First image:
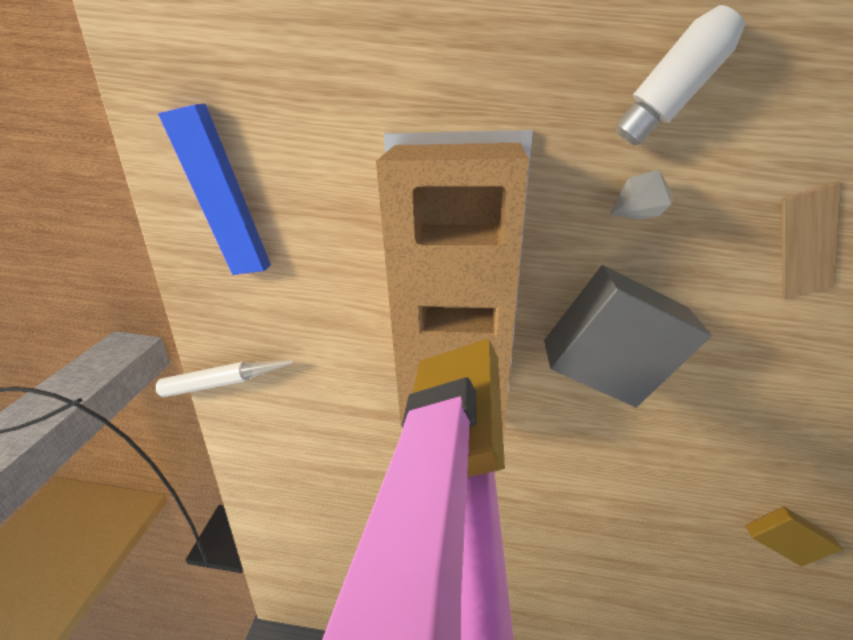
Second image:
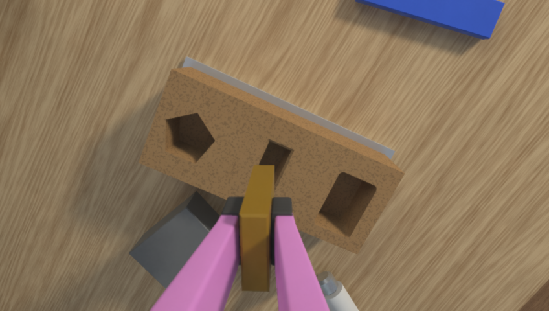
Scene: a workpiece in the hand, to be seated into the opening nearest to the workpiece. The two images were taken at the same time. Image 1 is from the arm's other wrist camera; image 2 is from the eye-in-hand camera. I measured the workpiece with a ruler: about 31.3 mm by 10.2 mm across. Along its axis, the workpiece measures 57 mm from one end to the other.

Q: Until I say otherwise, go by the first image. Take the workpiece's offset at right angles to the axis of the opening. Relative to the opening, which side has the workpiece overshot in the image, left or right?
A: Right
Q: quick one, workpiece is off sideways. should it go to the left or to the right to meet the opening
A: to the left
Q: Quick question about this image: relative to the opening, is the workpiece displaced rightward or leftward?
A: It's displaced rightward.
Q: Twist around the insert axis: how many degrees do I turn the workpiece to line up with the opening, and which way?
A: 24.1°, clockwise
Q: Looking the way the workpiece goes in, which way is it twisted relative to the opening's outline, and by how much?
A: Counterclockwise, 24.1°
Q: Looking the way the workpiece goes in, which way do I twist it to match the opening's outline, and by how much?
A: Clockwise, 24.1°
